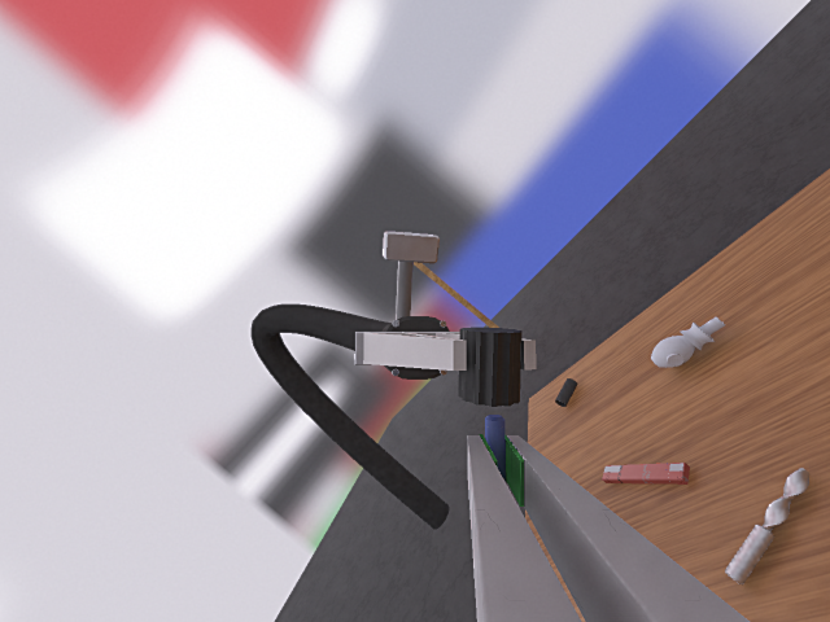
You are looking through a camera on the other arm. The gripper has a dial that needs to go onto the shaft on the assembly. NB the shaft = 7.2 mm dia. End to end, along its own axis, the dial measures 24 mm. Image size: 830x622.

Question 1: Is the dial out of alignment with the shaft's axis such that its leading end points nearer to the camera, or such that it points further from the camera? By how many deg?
6 degrees further
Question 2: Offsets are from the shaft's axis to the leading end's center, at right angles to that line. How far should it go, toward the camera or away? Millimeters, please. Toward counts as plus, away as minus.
-9.0 mm
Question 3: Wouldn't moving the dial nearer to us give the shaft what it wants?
No
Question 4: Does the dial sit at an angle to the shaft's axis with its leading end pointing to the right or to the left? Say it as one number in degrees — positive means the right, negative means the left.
-3
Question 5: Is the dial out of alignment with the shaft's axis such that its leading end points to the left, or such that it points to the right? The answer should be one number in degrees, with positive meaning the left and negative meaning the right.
+3
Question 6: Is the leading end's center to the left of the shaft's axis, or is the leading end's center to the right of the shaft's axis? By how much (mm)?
2.0 mm left
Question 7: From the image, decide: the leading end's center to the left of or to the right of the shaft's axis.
left
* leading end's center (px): (488, 397)
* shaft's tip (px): (494, 415)
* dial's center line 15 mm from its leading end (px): (490, 354)
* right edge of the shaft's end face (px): (501, 416)
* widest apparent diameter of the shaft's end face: 14 px
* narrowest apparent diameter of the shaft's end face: 3 px
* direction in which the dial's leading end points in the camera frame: [-0.02, 1.00, 0.03]
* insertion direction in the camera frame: [0.00, 1.00, -0.09]
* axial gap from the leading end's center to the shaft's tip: 8.2 mm
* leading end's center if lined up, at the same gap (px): (494, 393)
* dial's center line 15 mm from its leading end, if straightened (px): (487, 353)
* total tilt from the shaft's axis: 7 degrees
